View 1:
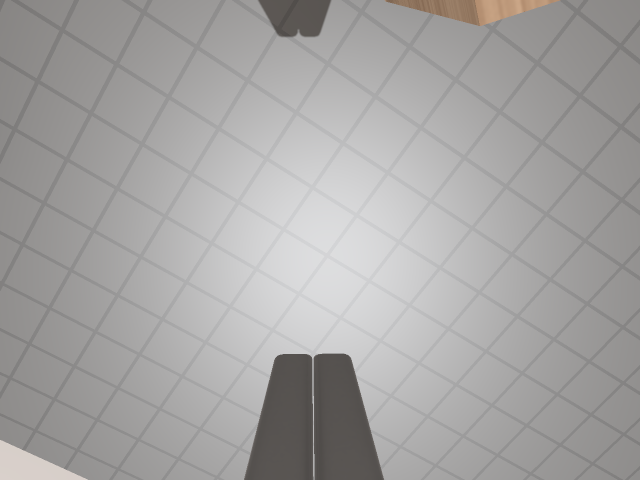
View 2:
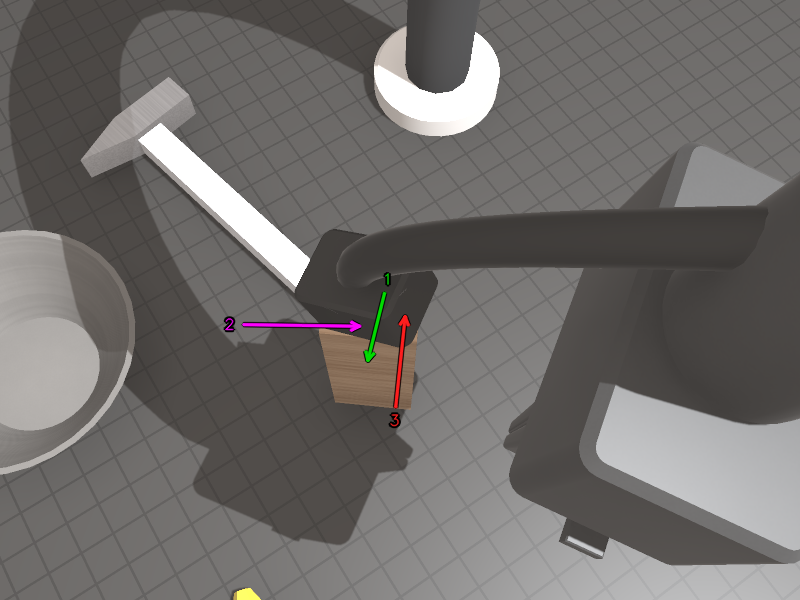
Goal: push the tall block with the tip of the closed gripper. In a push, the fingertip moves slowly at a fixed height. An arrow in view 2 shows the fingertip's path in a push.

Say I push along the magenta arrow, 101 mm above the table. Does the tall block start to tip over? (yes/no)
yes
